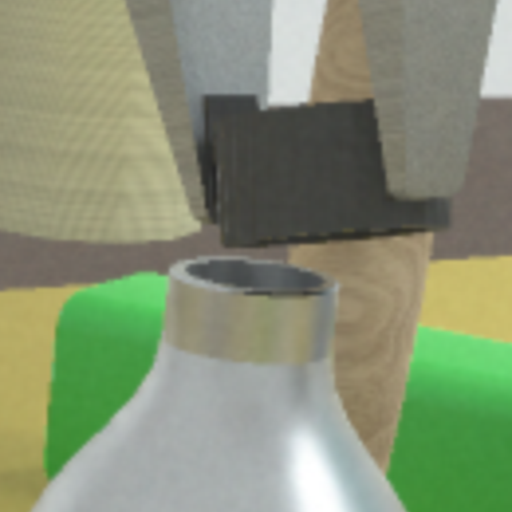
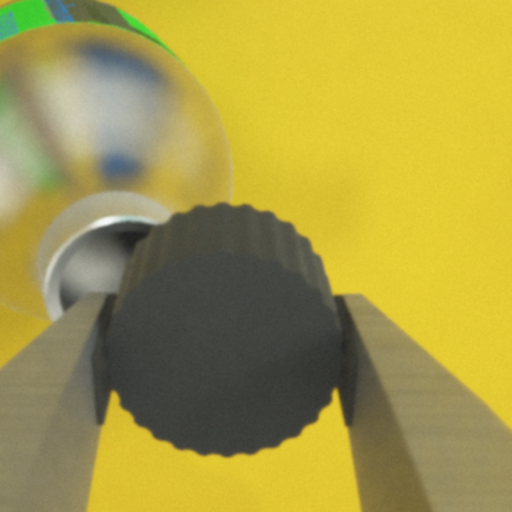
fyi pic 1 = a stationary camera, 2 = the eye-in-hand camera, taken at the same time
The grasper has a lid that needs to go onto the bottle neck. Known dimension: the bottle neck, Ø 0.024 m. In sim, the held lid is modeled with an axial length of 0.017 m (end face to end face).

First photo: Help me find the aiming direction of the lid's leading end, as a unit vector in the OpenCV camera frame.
[0.07, 1.00, 0.05]
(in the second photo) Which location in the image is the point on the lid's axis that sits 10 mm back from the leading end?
[224, 334]
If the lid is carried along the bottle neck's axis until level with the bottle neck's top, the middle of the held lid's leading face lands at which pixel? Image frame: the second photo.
[210, 277]
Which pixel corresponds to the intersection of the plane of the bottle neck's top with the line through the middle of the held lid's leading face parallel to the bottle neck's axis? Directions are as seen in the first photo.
[328, 294]
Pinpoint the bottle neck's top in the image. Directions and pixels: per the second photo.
[124, 290]
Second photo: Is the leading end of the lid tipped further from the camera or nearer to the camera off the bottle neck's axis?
further
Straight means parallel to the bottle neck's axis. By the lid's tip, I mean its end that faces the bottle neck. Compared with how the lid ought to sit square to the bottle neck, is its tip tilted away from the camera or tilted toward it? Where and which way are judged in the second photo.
Away from the camera
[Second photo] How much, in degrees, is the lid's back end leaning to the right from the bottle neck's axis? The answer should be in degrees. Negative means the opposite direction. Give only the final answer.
-14
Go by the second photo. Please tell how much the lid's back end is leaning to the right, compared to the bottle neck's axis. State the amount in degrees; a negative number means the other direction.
-14
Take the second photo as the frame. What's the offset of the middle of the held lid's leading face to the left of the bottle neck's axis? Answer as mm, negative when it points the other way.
-12.8
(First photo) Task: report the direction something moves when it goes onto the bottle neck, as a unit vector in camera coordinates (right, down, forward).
[-0.05, 0.95, 0.30]
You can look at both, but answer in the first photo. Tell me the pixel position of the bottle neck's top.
[254, 274]
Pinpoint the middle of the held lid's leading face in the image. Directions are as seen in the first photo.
[335, 237]
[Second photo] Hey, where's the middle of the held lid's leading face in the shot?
[225, 301]
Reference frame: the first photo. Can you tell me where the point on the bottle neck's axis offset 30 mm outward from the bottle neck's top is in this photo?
[278, 62]
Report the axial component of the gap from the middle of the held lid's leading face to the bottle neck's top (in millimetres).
7.9
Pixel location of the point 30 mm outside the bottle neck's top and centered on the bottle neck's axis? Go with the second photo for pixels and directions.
[168, 406]
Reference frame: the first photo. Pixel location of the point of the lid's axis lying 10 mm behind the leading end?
[331, 164]
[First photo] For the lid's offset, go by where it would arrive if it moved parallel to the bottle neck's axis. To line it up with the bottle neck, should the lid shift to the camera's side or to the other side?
the other side
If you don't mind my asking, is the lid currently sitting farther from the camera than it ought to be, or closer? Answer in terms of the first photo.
closer
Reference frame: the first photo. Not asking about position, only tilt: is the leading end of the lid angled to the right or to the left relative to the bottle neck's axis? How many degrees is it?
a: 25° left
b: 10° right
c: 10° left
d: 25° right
b
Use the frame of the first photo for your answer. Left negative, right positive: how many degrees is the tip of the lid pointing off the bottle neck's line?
10°
